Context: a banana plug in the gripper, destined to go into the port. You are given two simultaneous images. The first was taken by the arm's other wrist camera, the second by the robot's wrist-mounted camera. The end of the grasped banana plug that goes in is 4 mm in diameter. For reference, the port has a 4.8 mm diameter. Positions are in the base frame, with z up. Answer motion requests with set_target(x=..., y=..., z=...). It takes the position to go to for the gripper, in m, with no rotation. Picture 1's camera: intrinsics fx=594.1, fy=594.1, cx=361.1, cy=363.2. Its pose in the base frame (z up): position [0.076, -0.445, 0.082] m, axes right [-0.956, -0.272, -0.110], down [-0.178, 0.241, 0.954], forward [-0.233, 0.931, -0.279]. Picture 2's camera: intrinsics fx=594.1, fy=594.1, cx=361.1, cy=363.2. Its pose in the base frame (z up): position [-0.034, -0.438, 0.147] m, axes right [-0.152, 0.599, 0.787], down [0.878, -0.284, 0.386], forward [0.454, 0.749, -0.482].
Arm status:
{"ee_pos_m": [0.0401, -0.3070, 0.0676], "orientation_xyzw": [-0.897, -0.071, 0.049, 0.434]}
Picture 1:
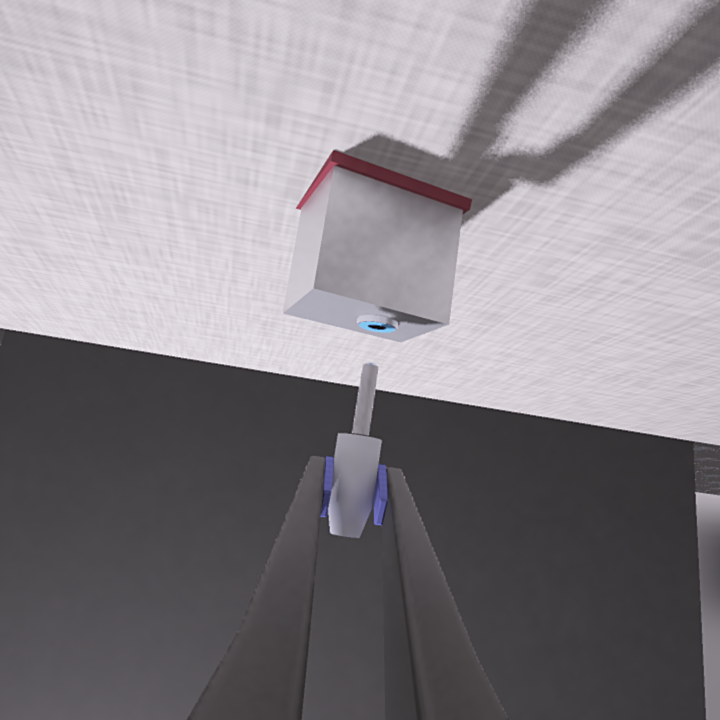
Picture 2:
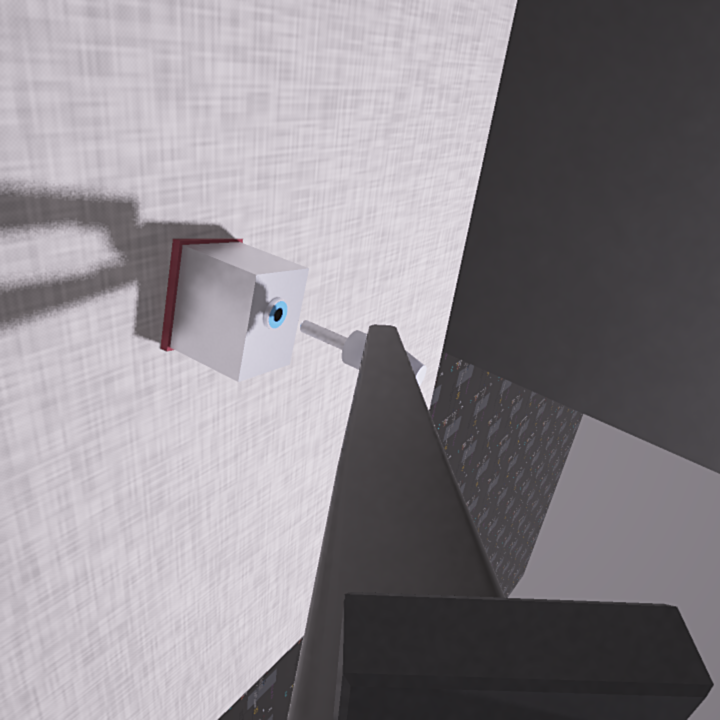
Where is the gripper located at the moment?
[0.0401, -0.3070, 0.0676]

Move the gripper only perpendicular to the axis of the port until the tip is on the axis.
set_target(x=0.0400, y=-0.3072, z=0.0676)
